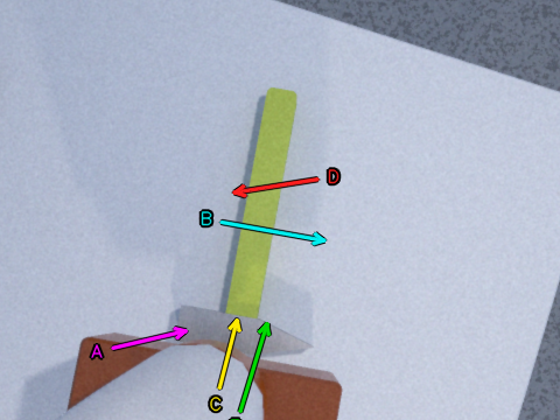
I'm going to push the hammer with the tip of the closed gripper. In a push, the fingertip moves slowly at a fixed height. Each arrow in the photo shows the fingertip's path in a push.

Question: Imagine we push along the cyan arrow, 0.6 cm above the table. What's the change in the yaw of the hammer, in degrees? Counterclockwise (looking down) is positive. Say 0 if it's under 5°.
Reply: -47
